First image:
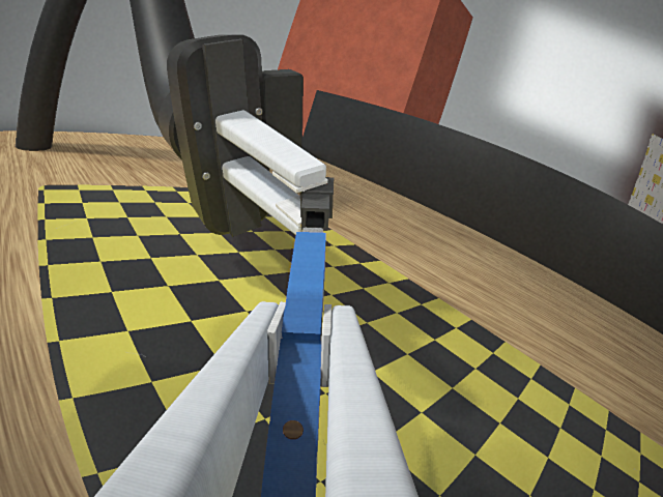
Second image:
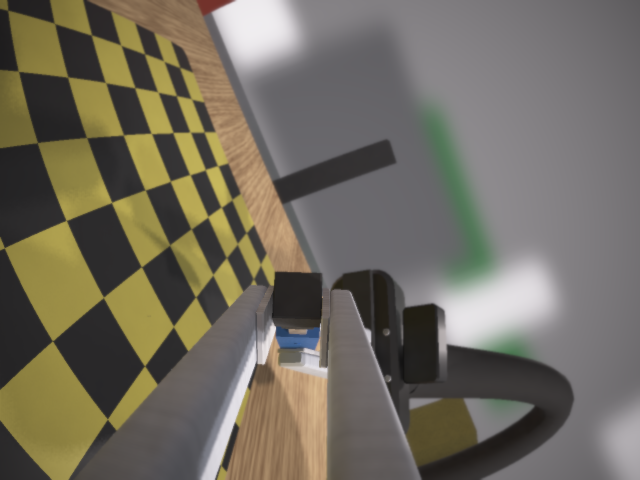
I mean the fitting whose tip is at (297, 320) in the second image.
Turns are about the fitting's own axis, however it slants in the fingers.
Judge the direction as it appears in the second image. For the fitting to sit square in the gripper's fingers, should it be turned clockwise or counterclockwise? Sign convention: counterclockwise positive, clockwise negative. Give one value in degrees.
0
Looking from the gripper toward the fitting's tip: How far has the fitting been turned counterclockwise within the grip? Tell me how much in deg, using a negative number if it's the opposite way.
0
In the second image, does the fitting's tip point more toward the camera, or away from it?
Toward
